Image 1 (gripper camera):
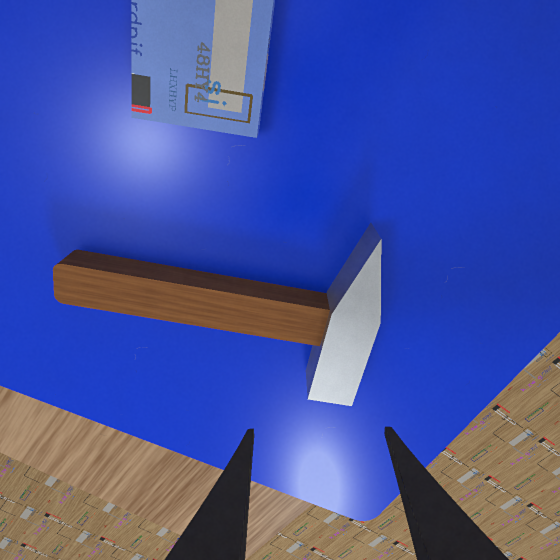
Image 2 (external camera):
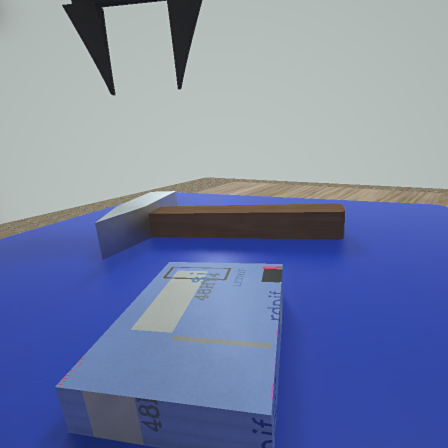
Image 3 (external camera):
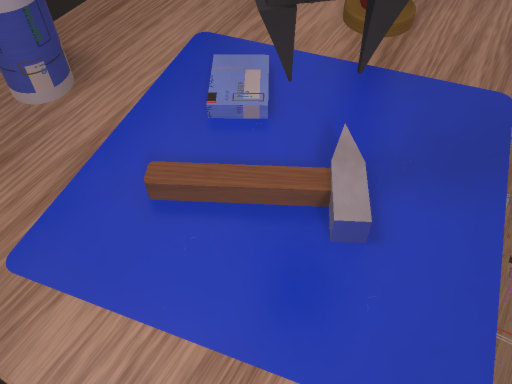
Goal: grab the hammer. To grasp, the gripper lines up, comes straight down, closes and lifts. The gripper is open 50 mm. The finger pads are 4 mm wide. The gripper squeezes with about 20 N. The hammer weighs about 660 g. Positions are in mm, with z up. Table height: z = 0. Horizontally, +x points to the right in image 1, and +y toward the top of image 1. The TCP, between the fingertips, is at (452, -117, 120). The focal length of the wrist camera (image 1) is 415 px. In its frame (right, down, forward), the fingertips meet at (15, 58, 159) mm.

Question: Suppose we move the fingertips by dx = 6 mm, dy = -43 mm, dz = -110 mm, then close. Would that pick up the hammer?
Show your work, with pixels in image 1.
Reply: Open fingertips: (275, 355) and (350, 353)
Their height above the table: 10 mm
Way in: a finger hits the hammer at (354, 374).
Answer: No

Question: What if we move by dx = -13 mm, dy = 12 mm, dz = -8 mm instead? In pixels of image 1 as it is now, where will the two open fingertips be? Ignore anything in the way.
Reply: (220, 393) and (348, 391)

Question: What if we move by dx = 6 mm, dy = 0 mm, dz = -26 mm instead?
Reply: (271, 386) and (385, 384)

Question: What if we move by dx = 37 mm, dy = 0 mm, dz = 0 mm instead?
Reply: (349, 432) and (480, 430)

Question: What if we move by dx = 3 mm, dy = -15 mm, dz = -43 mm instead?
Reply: (265, 389) and (367, 387)

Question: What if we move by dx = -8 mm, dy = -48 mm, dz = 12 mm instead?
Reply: (235, 540) and (357, 538)

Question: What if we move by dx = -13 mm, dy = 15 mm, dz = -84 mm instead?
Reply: (240, 296) and (330, 294)

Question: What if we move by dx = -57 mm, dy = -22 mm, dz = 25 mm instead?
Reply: (90, 529) and (231, 528)

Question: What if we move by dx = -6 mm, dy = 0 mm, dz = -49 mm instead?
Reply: (249, 356) and (351, 354)
